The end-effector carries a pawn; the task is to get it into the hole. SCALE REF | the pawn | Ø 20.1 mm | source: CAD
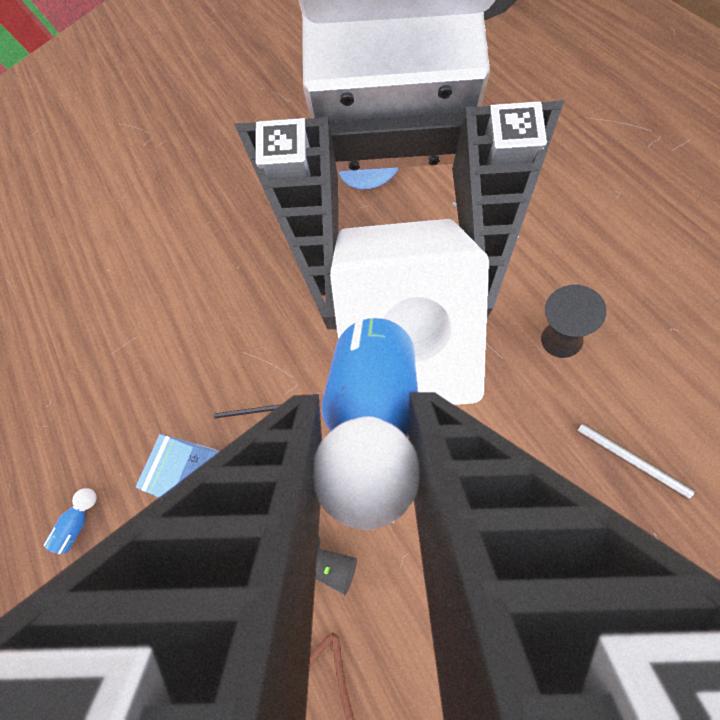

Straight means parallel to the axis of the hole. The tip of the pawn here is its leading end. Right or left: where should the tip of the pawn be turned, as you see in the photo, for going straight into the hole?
left
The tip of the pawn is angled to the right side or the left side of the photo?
It is angled to the right side.
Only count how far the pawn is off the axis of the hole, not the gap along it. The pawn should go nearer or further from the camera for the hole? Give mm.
Further, 9 mm.
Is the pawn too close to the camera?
Yes.
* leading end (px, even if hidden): (375, 353)
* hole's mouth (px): (416, 330)
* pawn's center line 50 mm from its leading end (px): (364, 494)
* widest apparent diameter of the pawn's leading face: 75 px
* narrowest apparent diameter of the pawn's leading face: 67 px
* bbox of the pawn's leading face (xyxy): [338, 318, 412, 385]
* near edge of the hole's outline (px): (410, 297)
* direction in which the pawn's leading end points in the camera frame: [0.06, -0.46, 0.89]
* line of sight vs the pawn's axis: 26 deg
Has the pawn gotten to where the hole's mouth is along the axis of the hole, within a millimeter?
no
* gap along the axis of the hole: 29 mm
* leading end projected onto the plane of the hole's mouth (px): (371, 312)
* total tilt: 4 deg
